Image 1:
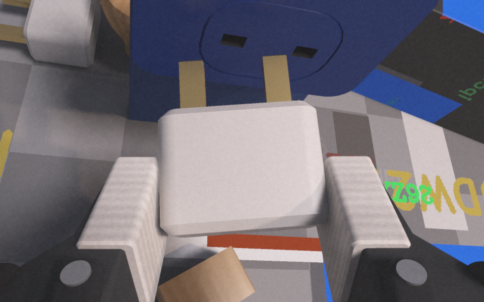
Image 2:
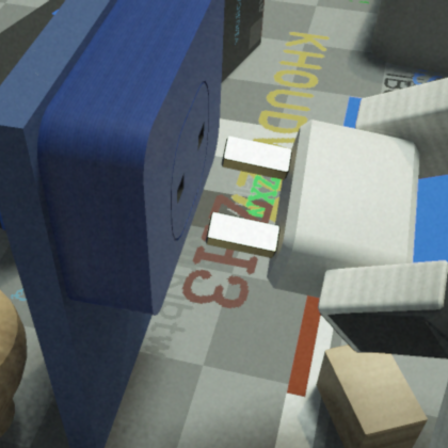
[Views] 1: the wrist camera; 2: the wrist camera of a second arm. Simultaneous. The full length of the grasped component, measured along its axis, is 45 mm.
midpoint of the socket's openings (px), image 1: [269, 46]
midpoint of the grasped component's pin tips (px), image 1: [232, 60]
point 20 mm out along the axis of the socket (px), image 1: [274, 106]
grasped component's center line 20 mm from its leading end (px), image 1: [238, 131]
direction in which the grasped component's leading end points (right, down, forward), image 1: [-0.07, -0.97, 0.25]
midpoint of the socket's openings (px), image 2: [191, 161]
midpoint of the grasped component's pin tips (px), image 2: [216, 188]
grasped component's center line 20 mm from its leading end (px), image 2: [298, 206]
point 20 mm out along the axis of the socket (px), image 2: [269, 173]
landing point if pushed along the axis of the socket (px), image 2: [179, 183]
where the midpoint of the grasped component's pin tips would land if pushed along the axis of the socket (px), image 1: [232, 34]
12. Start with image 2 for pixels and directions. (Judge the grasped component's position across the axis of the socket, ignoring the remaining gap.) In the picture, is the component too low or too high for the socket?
It's too low in the picture.
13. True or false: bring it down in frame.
False
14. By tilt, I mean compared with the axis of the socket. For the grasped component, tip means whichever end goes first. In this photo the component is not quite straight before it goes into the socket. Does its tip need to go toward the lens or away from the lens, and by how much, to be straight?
Away from the lens, 9°
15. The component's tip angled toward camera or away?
toward
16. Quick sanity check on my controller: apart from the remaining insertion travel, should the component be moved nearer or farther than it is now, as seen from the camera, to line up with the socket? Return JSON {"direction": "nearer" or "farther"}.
{"direction": "farther"}
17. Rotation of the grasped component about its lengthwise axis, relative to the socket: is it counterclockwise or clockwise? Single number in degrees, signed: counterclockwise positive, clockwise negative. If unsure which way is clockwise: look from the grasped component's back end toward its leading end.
16
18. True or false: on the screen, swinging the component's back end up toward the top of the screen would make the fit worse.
False
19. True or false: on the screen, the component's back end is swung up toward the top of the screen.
False
